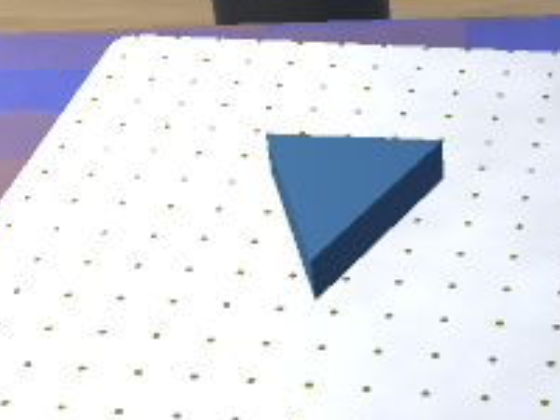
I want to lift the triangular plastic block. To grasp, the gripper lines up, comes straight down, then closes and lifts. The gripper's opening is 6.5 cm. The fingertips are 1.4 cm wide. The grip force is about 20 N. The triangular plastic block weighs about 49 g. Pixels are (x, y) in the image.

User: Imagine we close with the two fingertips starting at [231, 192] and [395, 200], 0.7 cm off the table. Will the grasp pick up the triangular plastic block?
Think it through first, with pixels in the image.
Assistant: Way in: a finger hits the triangular plastic block at [402, 168].
Answer: No
